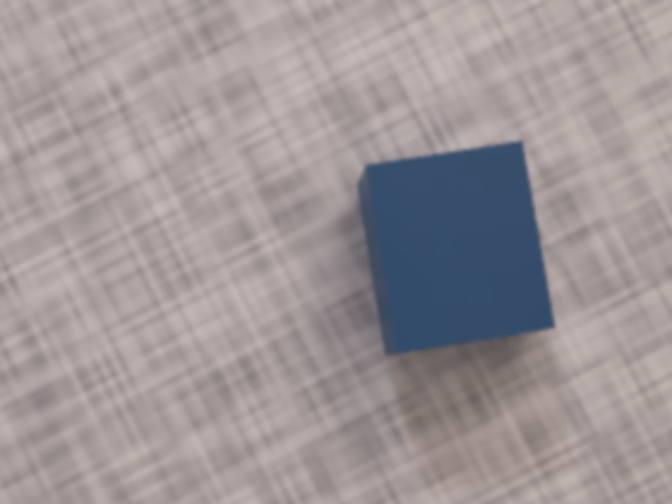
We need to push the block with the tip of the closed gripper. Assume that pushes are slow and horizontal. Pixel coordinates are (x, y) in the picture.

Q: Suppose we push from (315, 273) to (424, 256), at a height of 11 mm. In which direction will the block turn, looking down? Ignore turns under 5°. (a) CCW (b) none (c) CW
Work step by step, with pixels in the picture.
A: In the picture, it goes mostly right.
The center of mass is at (450, 252).
The push's line passes through the center of mass.
Pushing right, through the center of mass, slides it with almost no turn.
Answer: b
